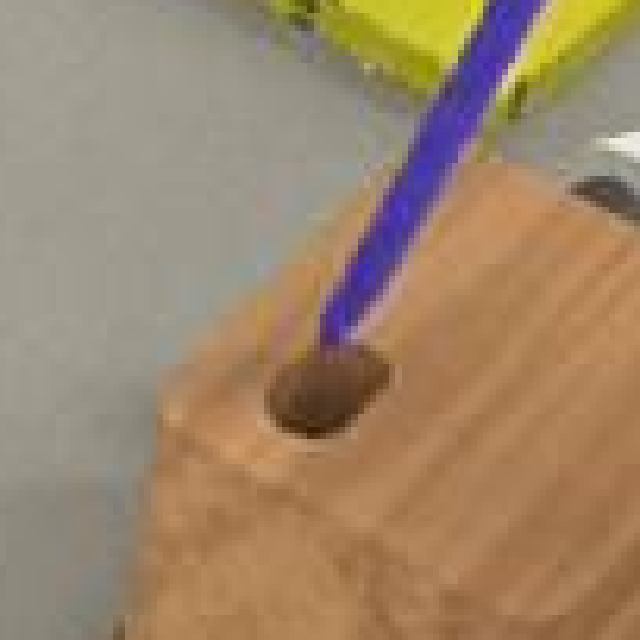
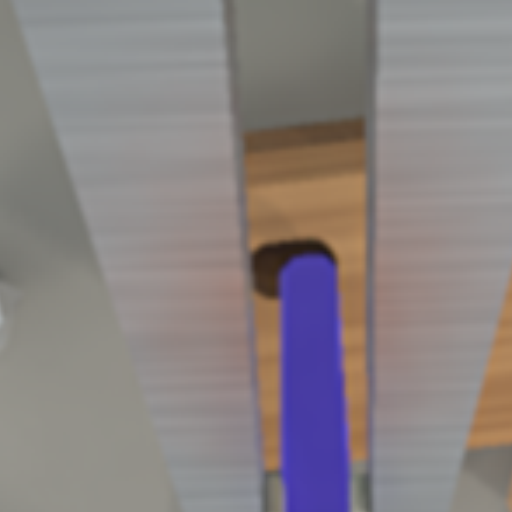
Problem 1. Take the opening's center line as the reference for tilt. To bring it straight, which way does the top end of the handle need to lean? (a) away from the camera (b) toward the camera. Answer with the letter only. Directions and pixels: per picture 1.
a

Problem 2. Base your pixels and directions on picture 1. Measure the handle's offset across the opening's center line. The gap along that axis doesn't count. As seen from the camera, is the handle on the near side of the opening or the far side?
far

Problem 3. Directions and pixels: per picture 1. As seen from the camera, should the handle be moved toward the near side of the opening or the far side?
near

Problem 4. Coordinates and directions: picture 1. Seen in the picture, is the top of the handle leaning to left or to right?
right
